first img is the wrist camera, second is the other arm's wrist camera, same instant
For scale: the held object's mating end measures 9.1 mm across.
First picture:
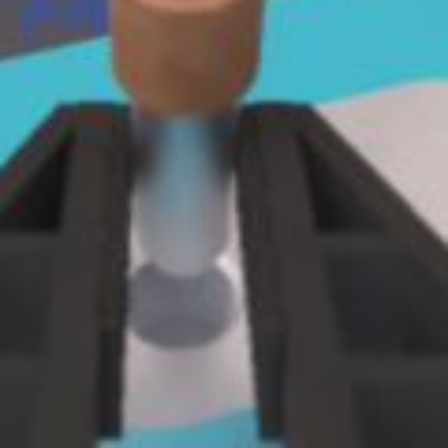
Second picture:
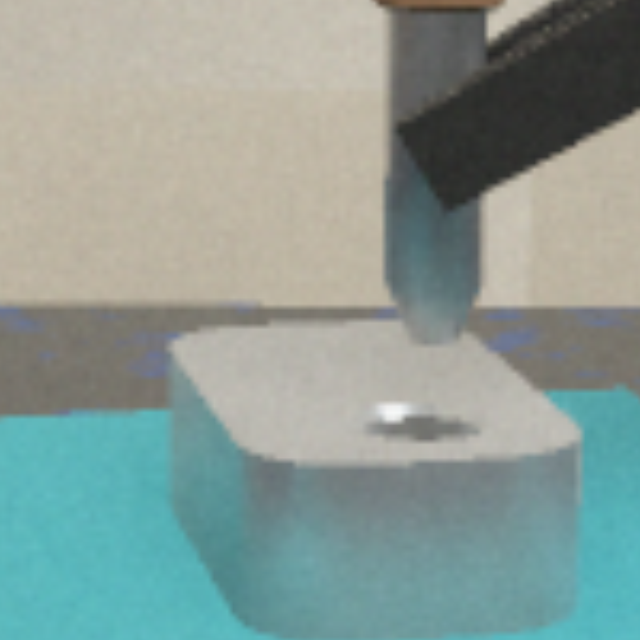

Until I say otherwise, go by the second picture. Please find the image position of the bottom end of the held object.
(432, 339)
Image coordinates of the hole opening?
(422, 421)
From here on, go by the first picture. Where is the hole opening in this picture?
(180, 293)
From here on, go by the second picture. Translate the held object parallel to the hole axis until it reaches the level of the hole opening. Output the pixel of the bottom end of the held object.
(431, 421)
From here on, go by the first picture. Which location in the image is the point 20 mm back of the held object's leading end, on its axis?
(184, 139)
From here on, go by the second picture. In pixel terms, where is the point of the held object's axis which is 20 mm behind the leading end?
(436, 123)
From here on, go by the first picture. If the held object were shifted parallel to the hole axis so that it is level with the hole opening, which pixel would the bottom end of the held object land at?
(181, 301)
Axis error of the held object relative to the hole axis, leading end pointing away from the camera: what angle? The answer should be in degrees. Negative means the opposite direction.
-0.1
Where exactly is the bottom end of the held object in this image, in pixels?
(182, 260)
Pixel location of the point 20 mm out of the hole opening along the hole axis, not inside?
(182, 181)
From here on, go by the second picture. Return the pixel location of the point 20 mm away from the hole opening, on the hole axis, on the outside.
(425, 207)
